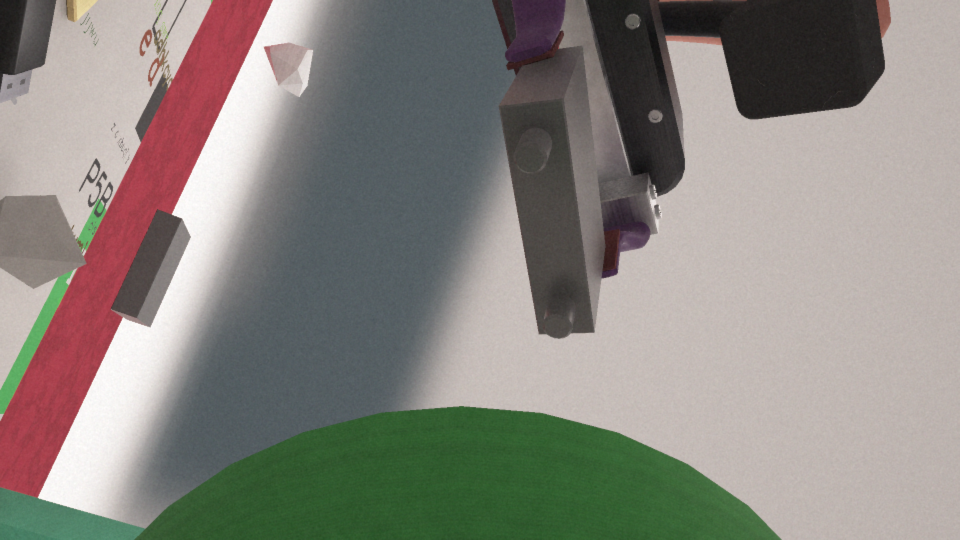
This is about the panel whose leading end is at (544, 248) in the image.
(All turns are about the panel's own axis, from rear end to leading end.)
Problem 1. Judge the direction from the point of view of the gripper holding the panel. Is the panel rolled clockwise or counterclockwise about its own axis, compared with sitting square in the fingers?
counterclockwise
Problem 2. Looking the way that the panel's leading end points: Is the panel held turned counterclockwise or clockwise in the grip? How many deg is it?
9° counterclockwise
